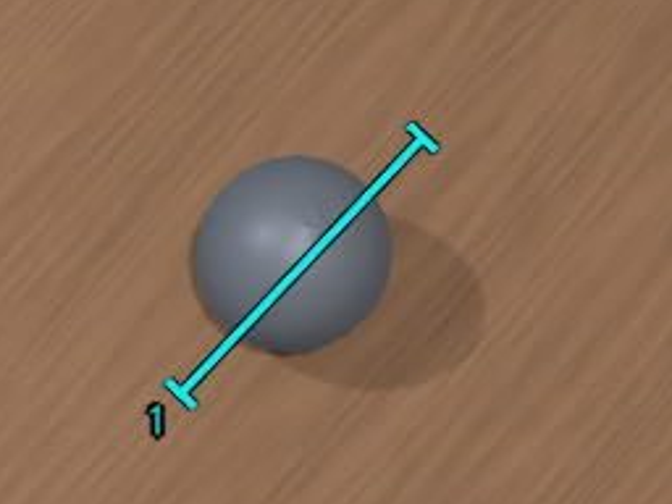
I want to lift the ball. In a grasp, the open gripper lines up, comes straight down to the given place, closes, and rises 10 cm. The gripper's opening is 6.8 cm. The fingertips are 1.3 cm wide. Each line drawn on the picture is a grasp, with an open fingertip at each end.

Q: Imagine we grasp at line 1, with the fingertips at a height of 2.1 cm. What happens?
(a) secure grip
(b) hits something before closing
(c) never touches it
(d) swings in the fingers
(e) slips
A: a
